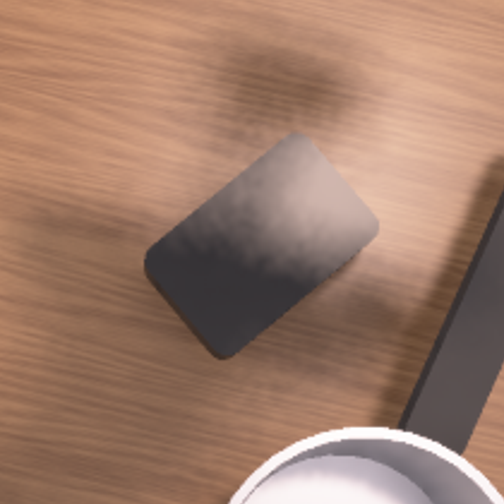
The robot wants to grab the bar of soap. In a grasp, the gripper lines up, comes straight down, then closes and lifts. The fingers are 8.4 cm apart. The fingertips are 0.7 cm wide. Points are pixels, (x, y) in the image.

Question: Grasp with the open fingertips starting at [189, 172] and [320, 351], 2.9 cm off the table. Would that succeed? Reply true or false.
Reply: false
